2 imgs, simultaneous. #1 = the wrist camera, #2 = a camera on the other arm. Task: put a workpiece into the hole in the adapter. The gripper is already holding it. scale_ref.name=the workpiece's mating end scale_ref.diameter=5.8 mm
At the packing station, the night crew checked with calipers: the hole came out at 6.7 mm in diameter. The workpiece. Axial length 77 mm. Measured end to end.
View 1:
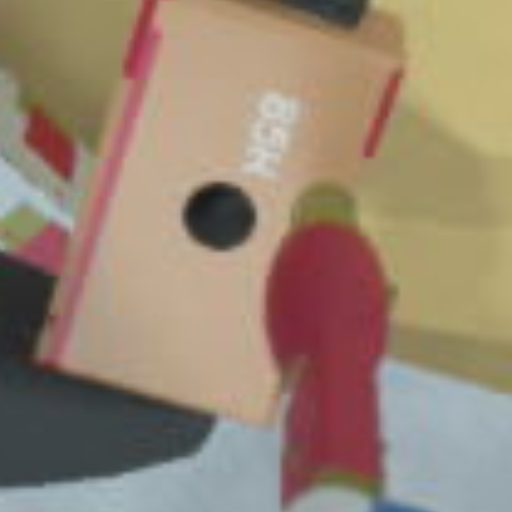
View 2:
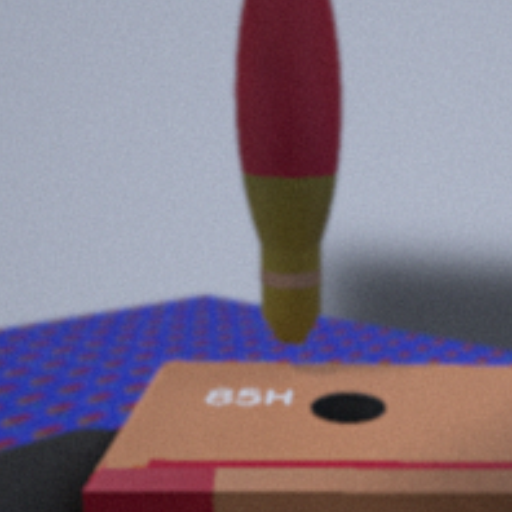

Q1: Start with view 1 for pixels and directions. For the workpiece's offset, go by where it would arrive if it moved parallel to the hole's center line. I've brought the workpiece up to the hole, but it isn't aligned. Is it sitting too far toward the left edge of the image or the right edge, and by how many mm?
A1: The right edge, 9.3 mm
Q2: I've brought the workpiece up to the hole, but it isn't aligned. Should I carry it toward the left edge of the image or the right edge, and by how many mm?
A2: The left edge, 9.3 mm
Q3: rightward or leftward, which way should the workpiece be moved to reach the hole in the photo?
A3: leftward
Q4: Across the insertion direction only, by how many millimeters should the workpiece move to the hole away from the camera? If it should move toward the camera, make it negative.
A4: +4.1 mm
